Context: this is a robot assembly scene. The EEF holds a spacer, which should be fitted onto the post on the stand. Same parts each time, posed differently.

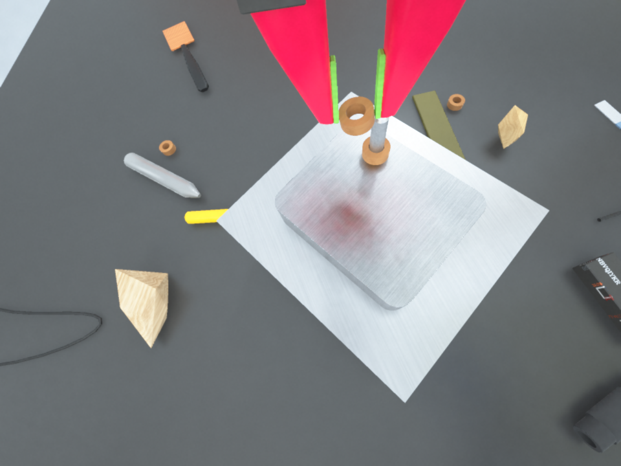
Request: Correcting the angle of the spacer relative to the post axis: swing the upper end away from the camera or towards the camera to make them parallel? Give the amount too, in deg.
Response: away, 3°

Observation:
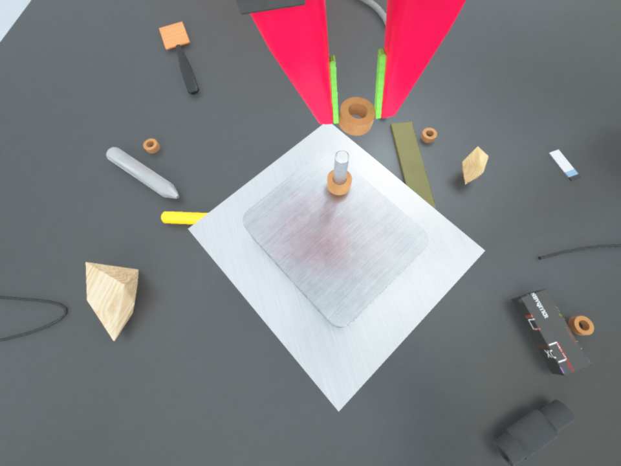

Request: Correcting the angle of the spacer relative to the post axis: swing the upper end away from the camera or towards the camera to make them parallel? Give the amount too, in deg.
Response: towards, 1°

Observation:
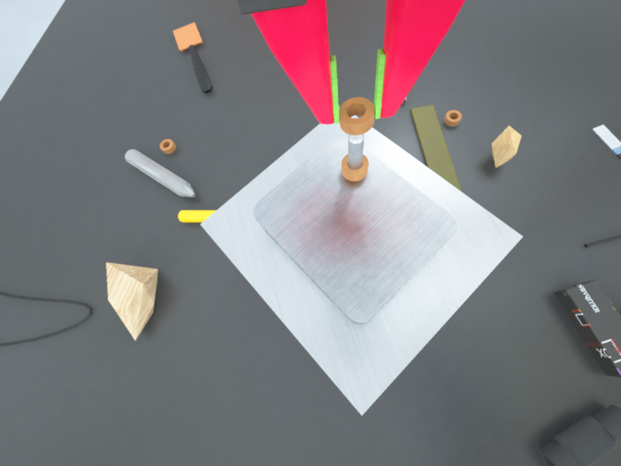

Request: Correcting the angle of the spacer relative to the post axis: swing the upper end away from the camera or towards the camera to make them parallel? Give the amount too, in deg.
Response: towards, 2°

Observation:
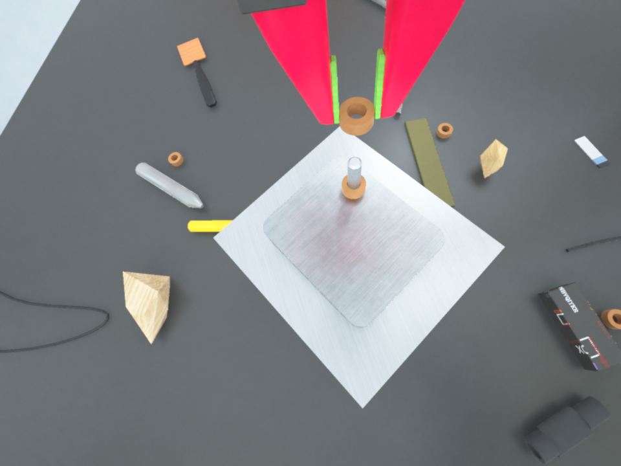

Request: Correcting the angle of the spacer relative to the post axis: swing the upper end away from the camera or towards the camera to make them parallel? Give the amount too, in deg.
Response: 0°

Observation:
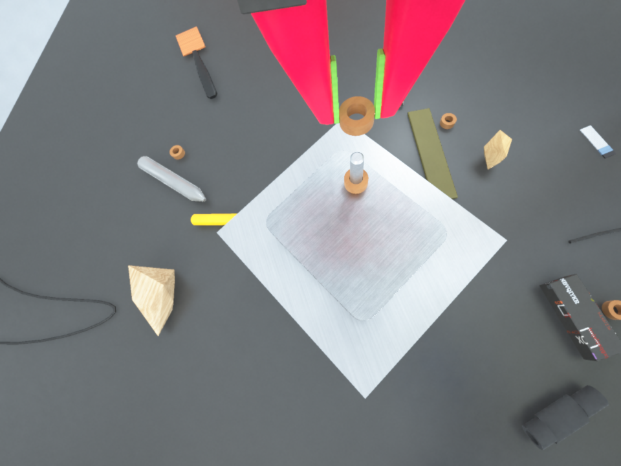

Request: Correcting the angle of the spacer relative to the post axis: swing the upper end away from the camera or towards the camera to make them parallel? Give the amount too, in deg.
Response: away, 3°

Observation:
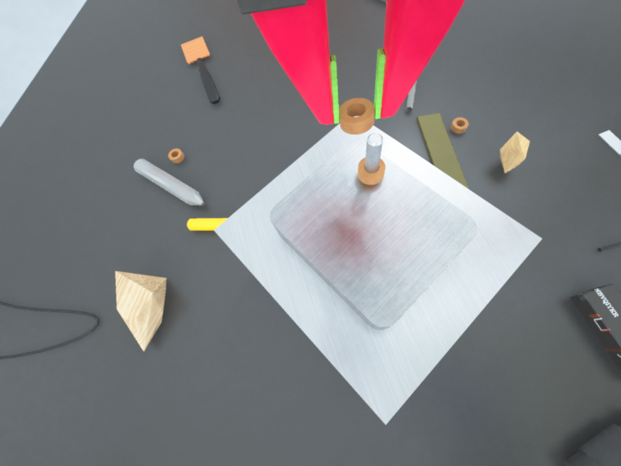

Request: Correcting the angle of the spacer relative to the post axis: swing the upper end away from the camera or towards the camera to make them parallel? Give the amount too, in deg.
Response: towards, 5°

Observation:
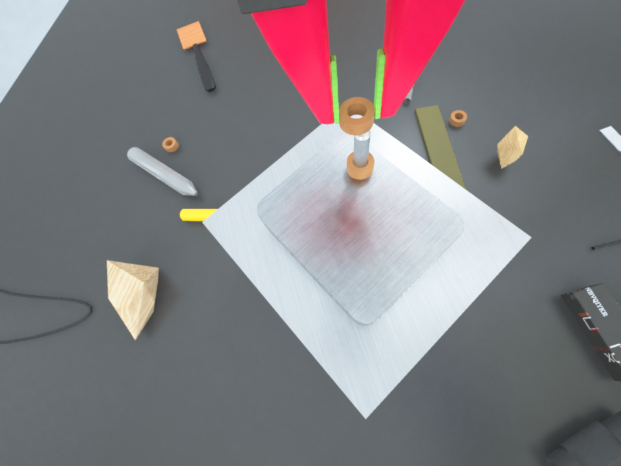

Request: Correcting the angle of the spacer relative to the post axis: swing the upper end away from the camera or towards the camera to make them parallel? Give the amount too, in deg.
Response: towards, 1°

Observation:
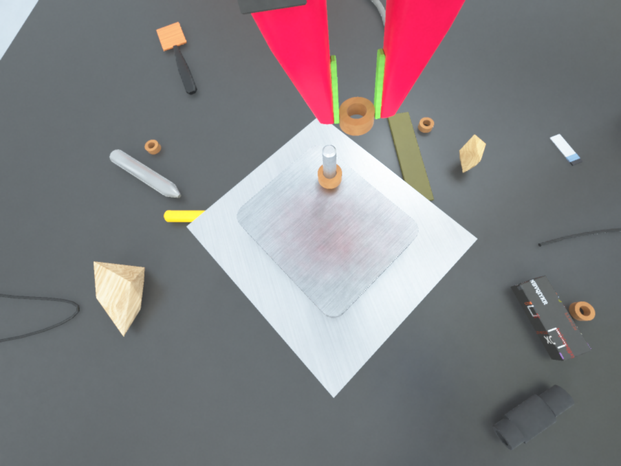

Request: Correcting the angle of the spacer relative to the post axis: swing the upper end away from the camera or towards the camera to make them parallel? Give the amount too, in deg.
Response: towards, 1°
